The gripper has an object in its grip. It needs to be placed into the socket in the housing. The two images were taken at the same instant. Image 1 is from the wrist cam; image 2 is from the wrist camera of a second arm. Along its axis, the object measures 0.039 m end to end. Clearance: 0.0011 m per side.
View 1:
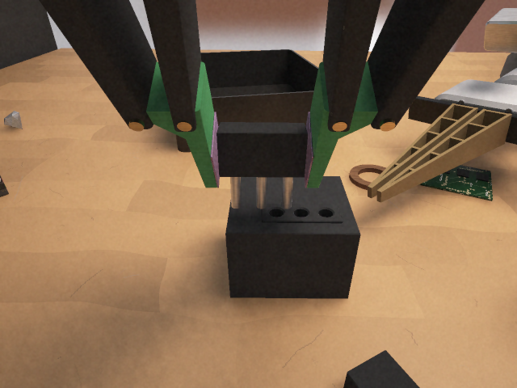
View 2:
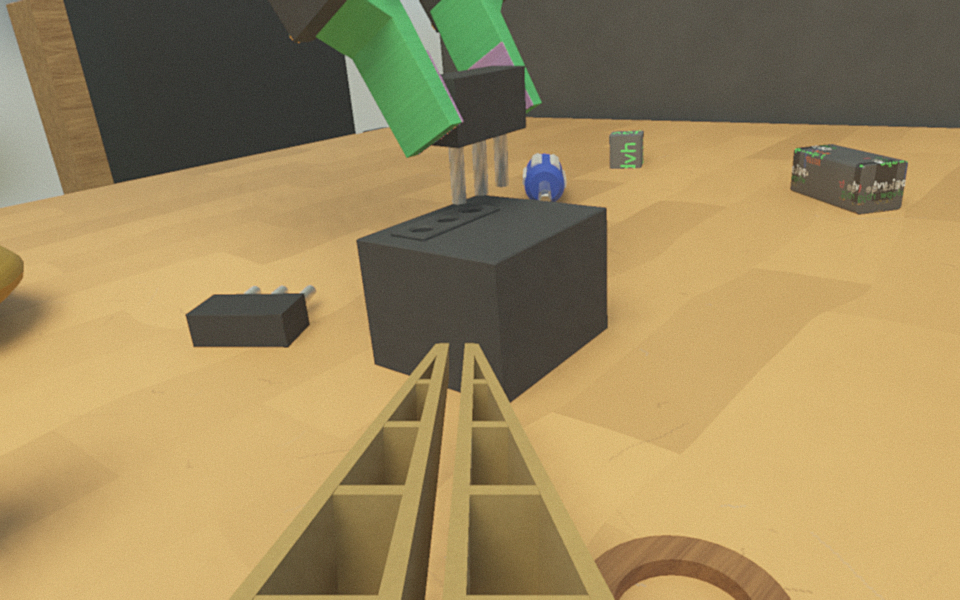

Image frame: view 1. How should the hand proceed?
Shift the object 0.0191 m right and 0.0017 m to the far side. Then push it straight in.
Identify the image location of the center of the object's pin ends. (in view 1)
x=261, y=206
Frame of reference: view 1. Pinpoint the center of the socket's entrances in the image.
x=301, y=211
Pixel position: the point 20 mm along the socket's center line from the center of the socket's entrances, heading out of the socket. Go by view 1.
x=303, y=176
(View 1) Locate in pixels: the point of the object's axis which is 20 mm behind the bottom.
x=261, y=168
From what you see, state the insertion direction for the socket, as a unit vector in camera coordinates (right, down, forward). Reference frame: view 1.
[0.00, 0.84, 0.55]
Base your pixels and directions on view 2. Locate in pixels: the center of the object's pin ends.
x=481, y=193
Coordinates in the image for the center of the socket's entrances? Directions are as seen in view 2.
x=447, y=218
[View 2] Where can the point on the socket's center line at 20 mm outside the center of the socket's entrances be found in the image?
x=441, y=155
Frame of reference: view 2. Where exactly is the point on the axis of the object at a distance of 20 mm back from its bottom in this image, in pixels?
x=478, y=133
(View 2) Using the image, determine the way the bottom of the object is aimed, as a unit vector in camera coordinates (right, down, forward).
[0.06, 0.92, 0.40]
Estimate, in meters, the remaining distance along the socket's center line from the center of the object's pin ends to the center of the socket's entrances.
0.0037 m
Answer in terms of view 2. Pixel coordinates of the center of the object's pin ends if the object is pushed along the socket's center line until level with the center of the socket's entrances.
x=482, y=204
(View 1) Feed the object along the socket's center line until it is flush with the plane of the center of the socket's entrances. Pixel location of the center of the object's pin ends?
x=261, y=212
